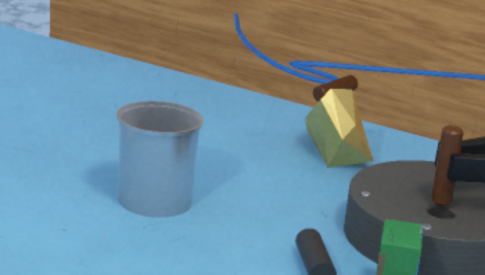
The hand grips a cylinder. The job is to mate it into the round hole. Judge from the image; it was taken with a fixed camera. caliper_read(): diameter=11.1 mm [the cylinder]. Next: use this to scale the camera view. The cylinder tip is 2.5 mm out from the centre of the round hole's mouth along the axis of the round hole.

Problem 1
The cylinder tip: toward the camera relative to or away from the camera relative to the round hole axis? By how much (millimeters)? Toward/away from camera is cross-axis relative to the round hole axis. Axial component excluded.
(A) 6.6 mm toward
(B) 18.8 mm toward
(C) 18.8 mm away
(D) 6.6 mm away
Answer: D
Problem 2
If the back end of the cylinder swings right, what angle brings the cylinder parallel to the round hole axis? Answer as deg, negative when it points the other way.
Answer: 1
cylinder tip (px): (441, 202)
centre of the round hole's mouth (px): (441, 212)
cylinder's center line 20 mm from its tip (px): (446, 167)
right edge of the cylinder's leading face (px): (449, 203)
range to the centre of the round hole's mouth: 62.1 cm
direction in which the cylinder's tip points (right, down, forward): [-0.12, 0.89, 0.45]
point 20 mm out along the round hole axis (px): (448, 176)
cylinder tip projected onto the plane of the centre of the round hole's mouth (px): (440, 206)
